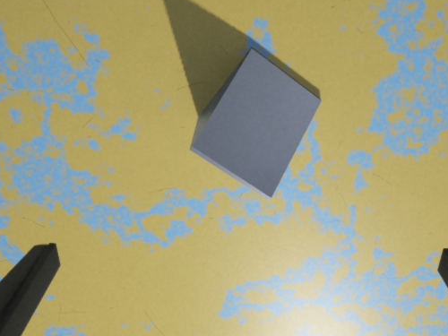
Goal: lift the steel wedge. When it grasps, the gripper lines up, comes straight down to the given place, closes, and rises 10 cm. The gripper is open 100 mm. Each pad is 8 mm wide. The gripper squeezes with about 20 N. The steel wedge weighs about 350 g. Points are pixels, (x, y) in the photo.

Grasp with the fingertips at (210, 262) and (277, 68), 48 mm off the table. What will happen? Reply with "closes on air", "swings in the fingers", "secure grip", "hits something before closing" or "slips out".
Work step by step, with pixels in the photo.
Way in: clear.
Between the pads: nothing. They close 10 mm short of it.
Answer: closes on air
